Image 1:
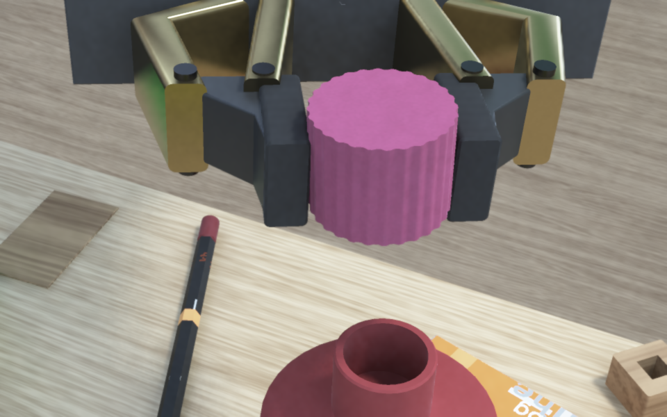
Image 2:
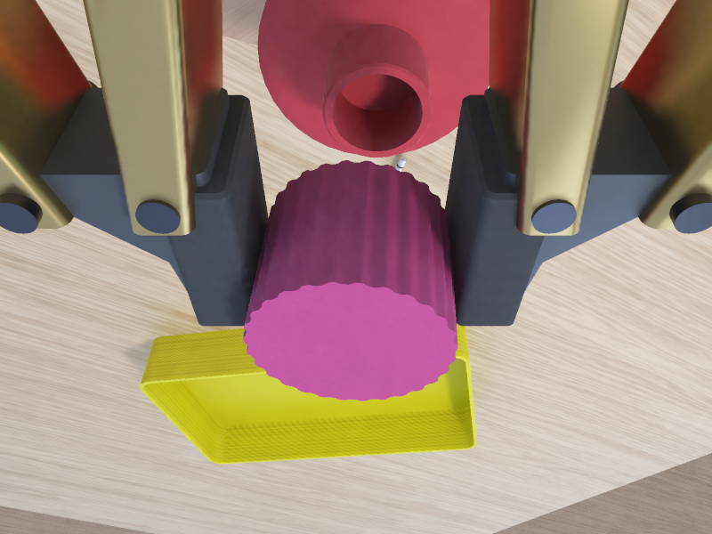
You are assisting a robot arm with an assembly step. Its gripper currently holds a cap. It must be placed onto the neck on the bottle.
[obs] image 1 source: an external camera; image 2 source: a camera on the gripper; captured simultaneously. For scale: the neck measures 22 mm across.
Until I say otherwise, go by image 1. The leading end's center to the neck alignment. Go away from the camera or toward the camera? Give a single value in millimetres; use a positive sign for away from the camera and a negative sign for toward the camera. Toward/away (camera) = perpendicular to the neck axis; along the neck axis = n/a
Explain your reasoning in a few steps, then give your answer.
Image 1: leading end at (379, 200), neck at (385, 353)
Image 2: leading end at (358, 231), neck at (377, 115)
Let g be the gap along the axis, d the offset away from image 1's camera, and s the offset to the right in image 1
s ≈ -3.9 mm
In image 1 it looks 28.7 mm out along the axis: 0.7 g + 0.71 d + 0.01 s = 28.7
In image 2 it looks 17.0 mm out along the axis: 0.56 g - 0.8 d + 0.2 s = 17.0
Solving: g = 37.2 mm, d = 3.8 mm
Final answer: -3.8
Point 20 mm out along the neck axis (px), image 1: (392, 281)
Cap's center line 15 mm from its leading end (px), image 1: (381, 135)
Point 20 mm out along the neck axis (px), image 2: (377, 180)
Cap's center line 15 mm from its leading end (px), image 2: (352, 311)
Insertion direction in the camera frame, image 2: [0.02, -0.75, 0.66]
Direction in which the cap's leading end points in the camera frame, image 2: [0.06, -0.76, 0.65]
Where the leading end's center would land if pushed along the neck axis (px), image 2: (362, 94)
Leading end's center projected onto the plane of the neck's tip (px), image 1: (368, 338)
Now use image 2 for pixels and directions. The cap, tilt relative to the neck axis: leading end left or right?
Right
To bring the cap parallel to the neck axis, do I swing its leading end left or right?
Left
